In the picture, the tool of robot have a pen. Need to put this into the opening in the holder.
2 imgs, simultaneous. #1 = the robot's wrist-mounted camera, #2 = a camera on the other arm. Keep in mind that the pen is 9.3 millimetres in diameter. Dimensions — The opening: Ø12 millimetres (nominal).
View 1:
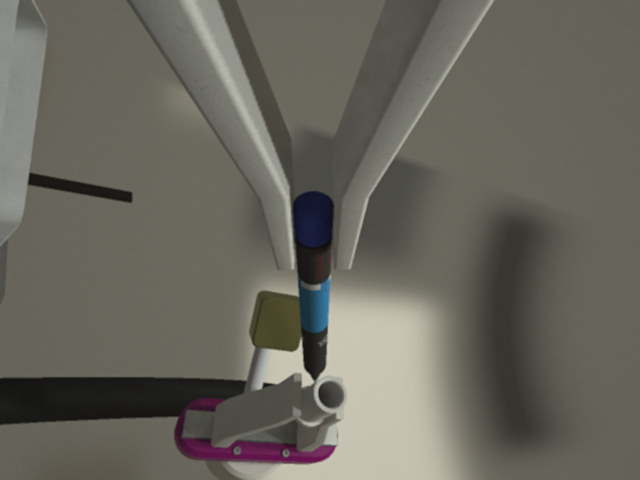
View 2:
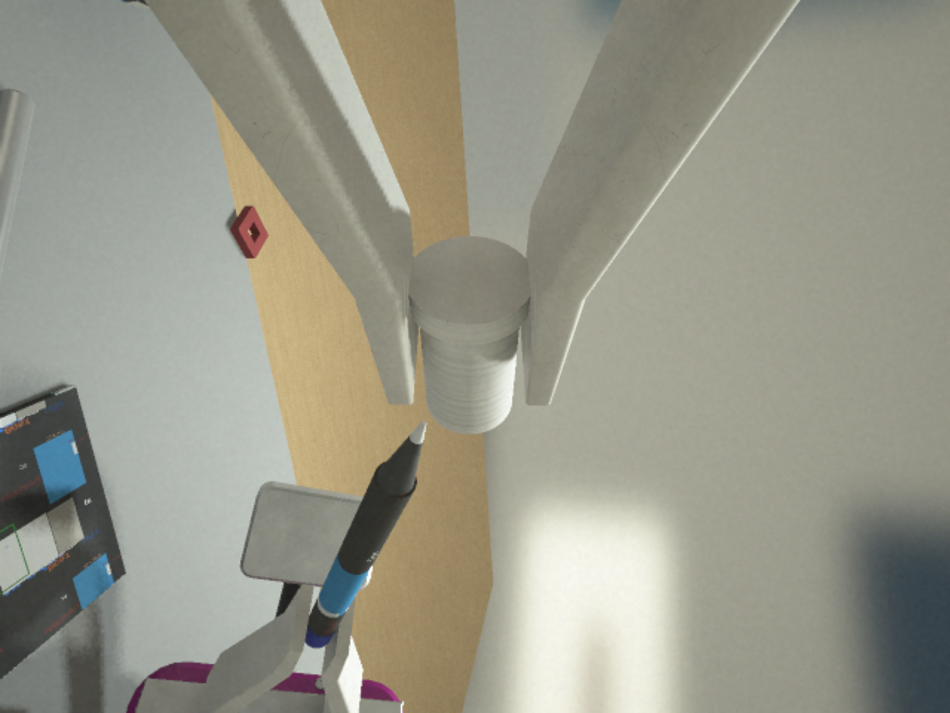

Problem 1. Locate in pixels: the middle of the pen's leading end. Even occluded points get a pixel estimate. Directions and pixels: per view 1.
[315, 381]
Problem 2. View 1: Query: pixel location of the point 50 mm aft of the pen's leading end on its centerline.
[314, 330]
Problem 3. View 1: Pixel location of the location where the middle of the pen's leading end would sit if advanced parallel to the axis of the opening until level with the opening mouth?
[313, 382]
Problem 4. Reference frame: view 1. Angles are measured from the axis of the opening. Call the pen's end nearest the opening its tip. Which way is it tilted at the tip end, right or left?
right
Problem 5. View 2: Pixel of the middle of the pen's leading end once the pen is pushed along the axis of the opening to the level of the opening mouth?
[423, 415]
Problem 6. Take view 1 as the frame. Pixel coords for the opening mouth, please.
[330, 393]
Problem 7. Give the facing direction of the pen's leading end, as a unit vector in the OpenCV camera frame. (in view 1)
[0.00, 0.62, 0.79]
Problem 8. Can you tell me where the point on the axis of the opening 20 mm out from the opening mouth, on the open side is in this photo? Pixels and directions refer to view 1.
[348, 383]
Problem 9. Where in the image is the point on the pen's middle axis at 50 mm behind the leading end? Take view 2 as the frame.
[363, 543]
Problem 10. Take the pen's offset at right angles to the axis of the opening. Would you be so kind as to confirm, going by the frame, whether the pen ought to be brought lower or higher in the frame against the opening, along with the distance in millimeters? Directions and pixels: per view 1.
Lower, 4 mm
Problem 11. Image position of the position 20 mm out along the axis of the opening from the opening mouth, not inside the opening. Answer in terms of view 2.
[469, 451]
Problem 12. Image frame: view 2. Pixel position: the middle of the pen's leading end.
[424, 422]
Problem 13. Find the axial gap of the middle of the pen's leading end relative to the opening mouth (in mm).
2 mm
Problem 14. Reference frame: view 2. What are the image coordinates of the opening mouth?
[469, 398]
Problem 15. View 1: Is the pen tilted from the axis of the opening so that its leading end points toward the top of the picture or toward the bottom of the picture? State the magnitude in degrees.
down, 5°
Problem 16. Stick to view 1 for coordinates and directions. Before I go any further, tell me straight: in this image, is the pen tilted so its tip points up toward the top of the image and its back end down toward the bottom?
No
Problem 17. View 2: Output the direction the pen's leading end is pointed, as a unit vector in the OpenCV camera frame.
[0.35, -0.65, -0.67]
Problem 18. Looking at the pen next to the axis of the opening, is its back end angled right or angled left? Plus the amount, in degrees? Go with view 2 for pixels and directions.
left, 21°
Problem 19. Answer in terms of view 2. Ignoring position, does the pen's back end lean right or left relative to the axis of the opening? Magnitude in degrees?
left, 21°
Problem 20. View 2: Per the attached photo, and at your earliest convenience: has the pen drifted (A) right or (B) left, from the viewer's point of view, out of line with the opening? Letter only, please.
B
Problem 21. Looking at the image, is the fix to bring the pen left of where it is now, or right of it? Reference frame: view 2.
The fix is to bring it right.
